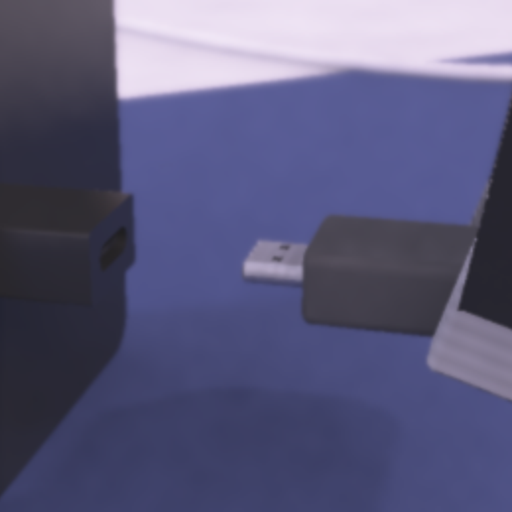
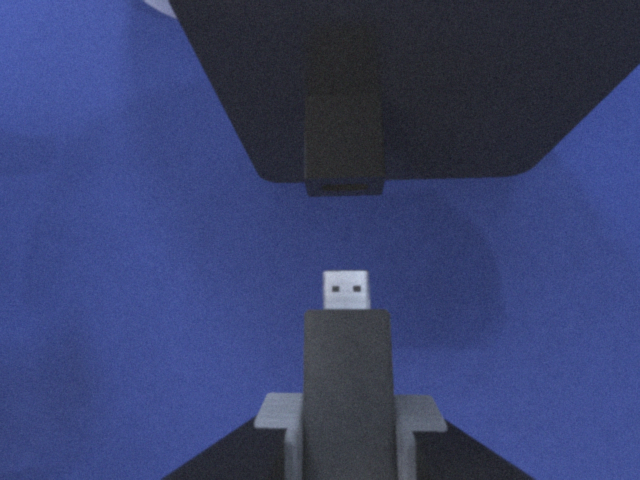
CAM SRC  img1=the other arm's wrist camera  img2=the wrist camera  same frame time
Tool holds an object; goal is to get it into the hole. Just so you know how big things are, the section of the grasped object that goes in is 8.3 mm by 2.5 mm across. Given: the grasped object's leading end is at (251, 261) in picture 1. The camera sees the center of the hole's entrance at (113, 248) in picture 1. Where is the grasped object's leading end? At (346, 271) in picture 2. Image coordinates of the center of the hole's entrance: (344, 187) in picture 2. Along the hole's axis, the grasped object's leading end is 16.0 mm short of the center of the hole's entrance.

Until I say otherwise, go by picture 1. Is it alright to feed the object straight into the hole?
Yes. It's lined up and straight, so guide it straight in.
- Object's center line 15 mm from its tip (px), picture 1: (389, 273)
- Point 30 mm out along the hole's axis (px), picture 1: (379, 272)
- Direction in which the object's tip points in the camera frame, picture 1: [-0.94, -0.08, 0.32]
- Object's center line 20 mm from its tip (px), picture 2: (348, 392)
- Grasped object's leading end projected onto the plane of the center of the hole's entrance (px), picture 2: (344, 187)
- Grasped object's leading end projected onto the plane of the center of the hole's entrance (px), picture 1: (113, 248)
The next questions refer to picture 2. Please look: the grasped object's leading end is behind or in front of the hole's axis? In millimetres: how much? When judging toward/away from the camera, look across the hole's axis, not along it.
0.0 mm
